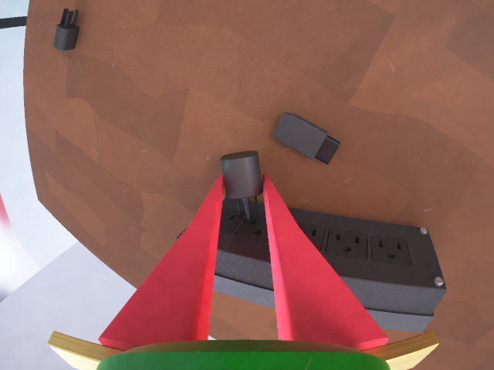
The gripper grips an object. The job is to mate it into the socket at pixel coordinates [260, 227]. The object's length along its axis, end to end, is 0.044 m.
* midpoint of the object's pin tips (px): (249, 218)
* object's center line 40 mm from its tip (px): (240, 161)
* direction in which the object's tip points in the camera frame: [0.15, 0.95, 0.25]
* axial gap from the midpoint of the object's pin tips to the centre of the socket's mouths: 2 mm
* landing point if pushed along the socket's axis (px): (249, 221)
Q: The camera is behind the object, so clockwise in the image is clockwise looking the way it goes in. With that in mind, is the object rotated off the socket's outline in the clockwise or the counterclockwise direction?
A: It's rotated off in the counterclockwise direction.
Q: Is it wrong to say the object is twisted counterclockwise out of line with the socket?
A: No
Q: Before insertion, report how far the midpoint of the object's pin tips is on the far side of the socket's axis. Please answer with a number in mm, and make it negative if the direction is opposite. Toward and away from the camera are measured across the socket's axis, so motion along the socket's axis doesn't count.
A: 8
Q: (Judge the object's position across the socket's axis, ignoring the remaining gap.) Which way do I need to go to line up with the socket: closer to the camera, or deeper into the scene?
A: Closer to the camera.
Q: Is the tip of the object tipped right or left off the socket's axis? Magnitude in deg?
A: right, 8°
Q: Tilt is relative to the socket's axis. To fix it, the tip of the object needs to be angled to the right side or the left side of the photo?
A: It needs to be angled to the left side.
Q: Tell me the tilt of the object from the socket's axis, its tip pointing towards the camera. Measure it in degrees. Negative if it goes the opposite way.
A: 10
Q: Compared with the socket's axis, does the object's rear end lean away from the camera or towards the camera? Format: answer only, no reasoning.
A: away
